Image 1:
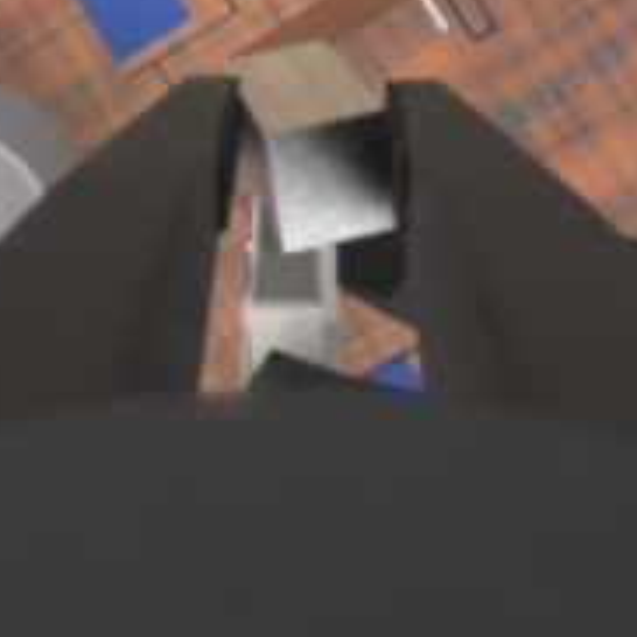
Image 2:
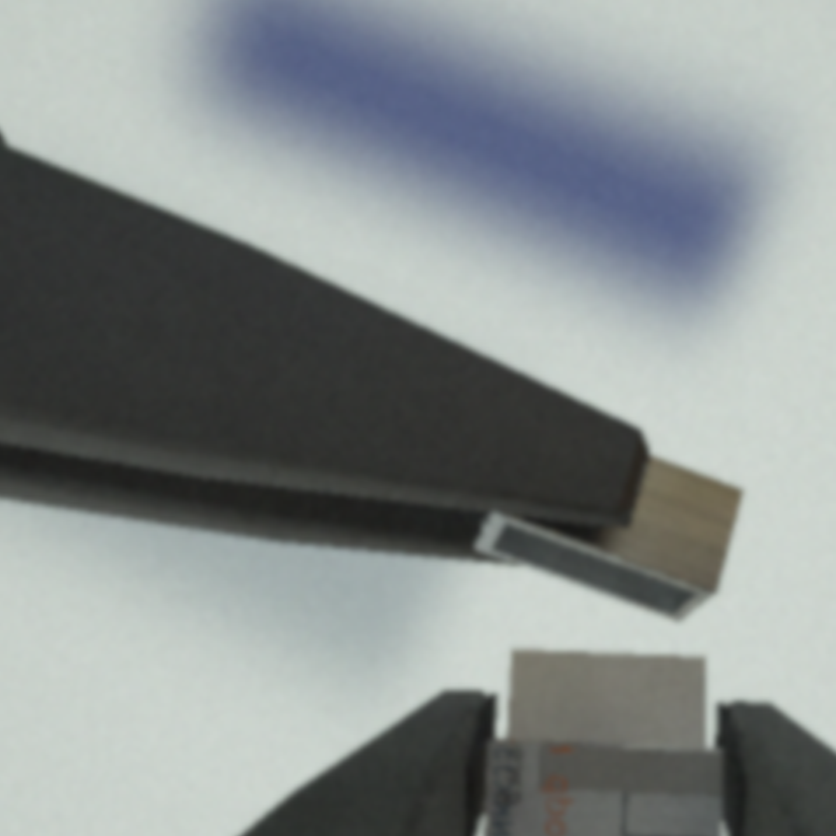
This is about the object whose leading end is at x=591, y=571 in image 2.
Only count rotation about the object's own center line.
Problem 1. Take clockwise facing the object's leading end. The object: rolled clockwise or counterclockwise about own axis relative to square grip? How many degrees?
clockwise, 14°
